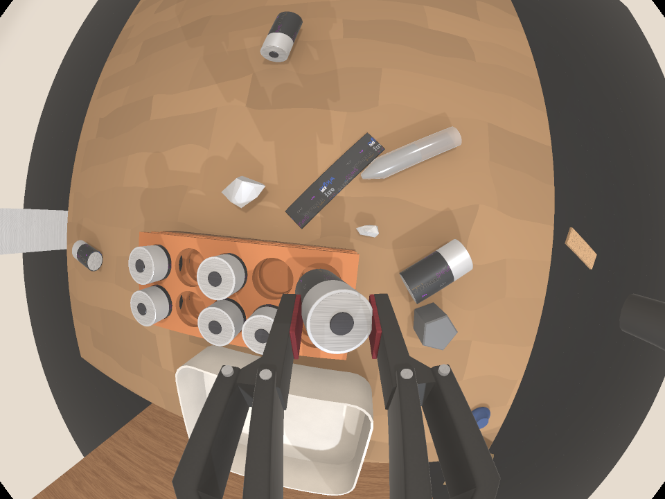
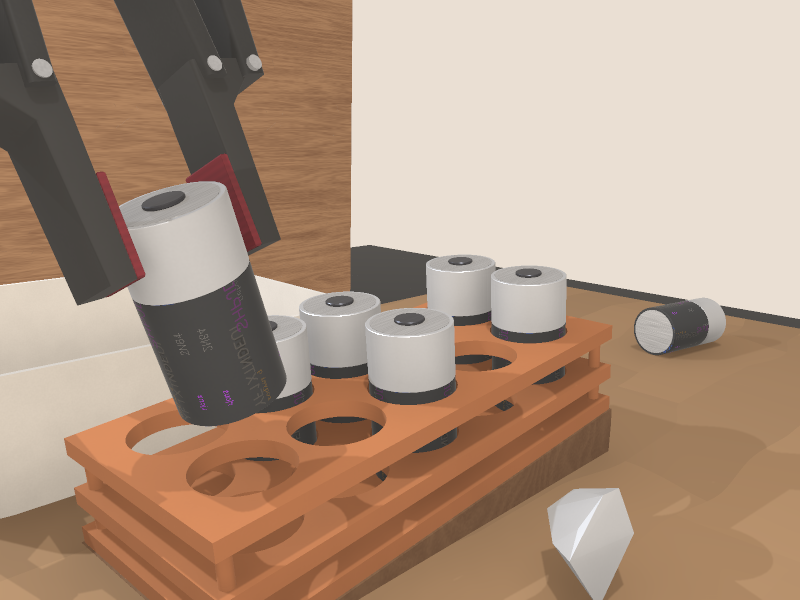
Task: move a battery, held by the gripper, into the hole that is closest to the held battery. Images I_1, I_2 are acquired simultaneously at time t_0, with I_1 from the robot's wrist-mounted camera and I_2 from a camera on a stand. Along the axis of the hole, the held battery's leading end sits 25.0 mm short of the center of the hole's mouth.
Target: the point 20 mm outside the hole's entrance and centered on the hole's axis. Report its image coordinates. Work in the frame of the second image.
[236, 407]
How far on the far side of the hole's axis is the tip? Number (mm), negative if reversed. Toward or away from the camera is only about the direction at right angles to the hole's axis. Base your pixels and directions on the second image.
0
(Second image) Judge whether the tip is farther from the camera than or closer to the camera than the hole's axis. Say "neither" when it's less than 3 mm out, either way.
neither
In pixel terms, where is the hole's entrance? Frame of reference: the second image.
[243, 466]
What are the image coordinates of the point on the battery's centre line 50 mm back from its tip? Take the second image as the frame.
[178, 241]
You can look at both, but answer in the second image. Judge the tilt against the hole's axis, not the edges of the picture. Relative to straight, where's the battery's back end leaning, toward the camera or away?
It's leaning toward the camera.
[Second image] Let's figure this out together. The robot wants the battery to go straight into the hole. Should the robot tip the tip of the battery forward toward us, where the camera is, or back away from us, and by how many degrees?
Forward toward us, 7 degrees.
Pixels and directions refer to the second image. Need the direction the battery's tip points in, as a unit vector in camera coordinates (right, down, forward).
[0.20, 0.87, 0.45]
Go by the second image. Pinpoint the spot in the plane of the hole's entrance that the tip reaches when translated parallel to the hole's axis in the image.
[242, 466]
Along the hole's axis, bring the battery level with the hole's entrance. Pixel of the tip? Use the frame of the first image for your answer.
[320, 284]
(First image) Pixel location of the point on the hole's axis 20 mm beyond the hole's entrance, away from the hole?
[318, 290]
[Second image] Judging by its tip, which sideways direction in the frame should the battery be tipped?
Left
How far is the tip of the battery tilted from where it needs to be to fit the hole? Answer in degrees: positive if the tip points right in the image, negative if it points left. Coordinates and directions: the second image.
+11°
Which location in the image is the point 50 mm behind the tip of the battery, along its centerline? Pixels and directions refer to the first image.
[335, 315]
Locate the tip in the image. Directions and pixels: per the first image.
[318, 291]
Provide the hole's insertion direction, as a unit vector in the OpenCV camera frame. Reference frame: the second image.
[0.05, 0.95, 0.30]
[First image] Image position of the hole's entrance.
[320, 284]
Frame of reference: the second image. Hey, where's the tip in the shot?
[233, 392]
